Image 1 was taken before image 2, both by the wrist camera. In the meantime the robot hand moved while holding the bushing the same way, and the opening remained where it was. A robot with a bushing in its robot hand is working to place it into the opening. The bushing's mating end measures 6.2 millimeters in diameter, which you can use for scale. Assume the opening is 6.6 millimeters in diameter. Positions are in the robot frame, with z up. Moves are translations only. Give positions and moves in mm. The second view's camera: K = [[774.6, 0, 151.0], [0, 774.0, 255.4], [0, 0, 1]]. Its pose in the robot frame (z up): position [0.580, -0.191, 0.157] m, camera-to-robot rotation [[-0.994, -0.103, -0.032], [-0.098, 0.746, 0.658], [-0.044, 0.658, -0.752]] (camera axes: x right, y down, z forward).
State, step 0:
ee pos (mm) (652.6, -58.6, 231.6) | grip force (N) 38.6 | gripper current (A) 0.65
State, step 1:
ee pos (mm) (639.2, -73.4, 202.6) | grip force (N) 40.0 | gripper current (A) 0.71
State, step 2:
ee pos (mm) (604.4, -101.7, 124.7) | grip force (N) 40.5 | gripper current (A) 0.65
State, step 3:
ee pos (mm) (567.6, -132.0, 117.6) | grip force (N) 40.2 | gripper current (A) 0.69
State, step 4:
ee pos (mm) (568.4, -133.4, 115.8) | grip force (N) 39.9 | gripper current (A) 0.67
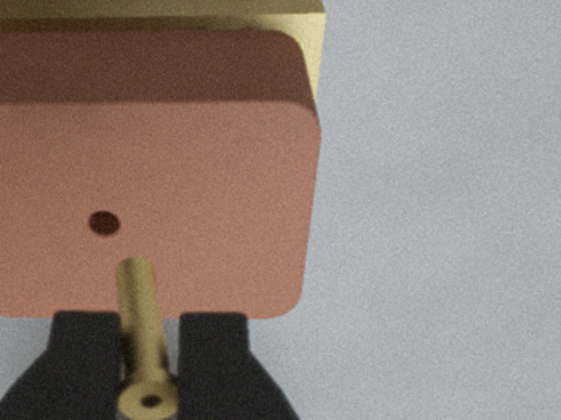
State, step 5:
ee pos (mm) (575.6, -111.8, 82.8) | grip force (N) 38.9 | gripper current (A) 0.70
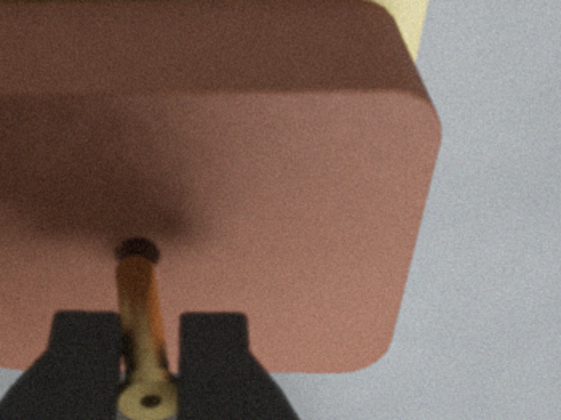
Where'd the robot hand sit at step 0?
(652.6, -58.6, 231.6)
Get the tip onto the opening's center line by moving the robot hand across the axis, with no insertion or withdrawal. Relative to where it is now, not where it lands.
(-0.3, -0.5, 0.0)
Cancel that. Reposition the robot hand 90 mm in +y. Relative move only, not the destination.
(0.0, 90.0, 0.0)
